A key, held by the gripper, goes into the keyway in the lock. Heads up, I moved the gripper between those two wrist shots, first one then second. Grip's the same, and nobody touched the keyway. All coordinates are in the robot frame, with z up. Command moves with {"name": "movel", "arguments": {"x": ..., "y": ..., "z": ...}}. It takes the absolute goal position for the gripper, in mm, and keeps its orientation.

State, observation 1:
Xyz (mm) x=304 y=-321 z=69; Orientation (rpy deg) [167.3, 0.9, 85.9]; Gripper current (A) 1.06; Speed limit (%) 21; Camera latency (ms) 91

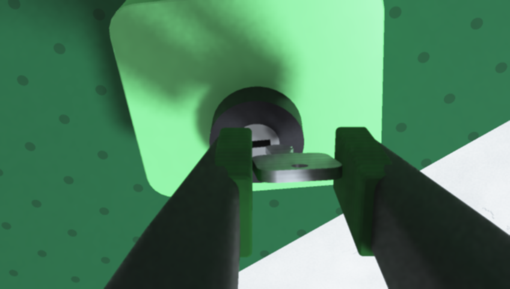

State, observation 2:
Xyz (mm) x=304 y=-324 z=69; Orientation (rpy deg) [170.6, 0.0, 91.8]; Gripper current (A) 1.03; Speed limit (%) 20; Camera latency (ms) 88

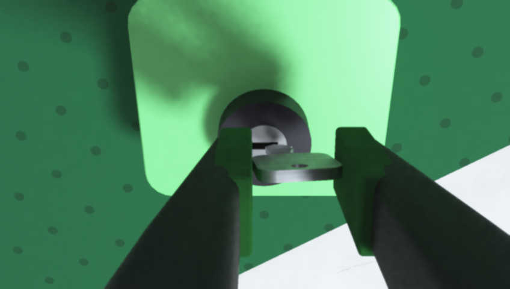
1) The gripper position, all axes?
x=304 y=-324 z=69
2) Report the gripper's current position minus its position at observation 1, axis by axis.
x=0 y=-3 z=0
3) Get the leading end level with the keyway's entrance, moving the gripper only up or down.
{"name": "movel", "arguments": {"x": 304, "y": -324, "z": 66}}
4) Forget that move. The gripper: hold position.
{"name": "movel", "arguments": {"x": 304, "y": -324, "z": 69}}
